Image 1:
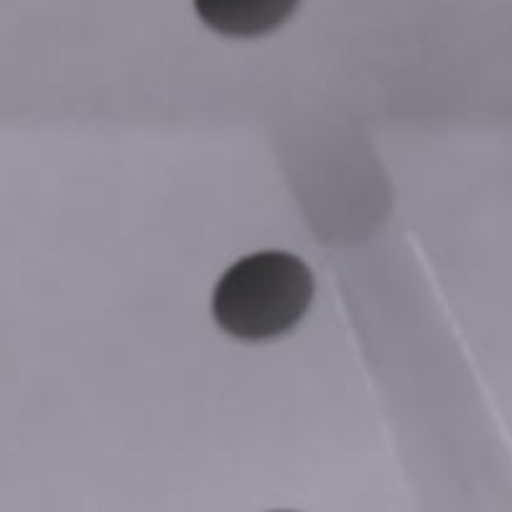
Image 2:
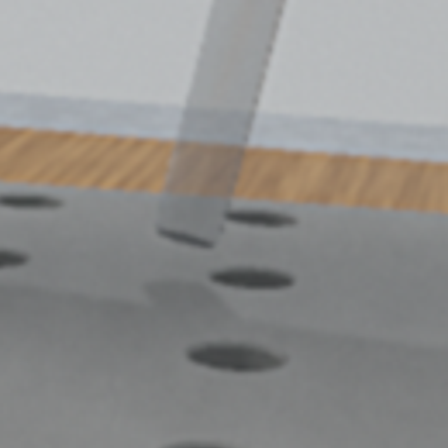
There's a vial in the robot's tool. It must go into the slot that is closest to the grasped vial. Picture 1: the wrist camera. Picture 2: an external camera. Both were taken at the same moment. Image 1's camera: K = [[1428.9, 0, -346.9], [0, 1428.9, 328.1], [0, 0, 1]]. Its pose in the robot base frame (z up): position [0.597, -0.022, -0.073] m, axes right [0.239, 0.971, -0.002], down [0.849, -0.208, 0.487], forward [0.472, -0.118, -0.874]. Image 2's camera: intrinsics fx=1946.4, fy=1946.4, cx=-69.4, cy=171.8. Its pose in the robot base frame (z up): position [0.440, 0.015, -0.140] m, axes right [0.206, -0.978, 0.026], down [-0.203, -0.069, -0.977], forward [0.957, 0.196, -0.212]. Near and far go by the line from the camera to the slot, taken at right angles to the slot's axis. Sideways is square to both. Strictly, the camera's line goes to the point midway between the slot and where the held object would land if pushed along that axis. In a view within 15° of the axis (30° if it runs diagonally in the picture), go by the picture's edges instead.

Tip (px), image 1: (369, 253)
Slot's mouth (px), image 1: (265, 297)
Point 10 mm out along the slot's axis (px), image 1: (303, 345)
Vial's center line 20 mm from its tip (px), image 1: (422, 381)
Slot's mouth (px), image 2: (251, 277)
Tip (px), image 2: (185, 238)
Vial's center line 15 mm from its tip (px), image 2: (216, 121)
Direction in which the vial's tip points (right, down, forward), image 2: [-0.23, 0.96, 0.16]
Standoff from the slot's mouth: 5.8 mm
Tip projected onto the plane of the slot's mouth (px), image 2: (182, 284)
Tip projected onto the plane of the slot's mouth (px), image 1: (344, 228)

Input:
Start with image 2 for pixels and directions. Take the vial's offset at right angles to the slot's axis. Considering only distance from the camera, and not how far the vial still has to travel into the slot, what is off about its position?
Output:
It is too close to the camera

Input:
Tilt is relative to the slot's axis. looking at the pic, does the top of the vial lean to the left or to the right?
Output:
right

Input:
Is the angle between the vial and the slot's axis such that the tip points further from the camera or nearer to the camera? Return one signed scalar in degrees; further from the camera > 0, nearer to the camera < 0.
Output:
-4

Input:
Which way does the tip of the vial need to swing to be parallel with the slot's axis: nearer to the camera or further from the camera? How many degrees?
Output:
Further, 4°
